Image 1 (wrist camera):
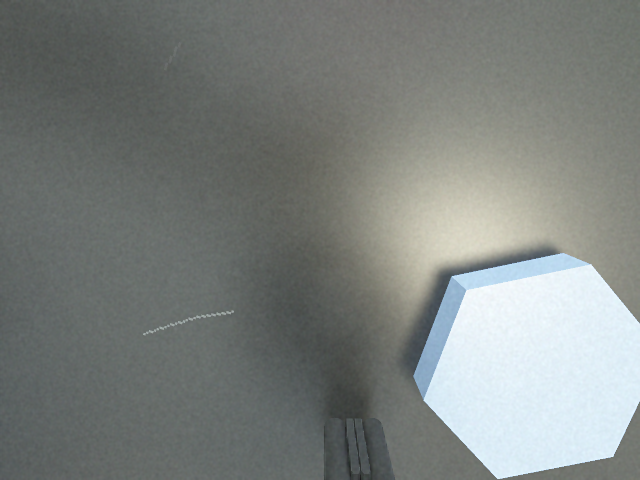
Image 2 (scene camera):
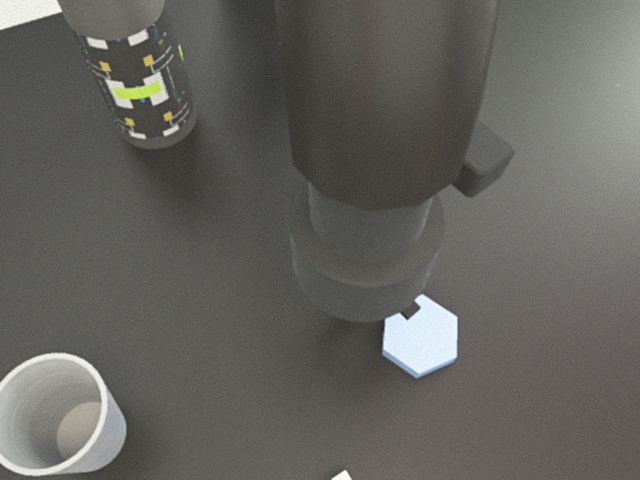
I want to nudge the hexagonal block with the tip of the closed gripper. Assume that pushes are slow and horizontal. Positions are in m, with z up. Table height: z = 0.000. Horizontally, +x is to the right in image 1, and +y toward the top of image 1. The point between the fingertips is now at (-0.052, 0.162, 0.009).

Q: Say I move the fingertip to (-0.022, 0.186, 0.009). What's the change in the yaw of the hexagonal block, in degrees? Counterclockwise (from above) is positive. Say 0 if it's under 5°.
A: -23
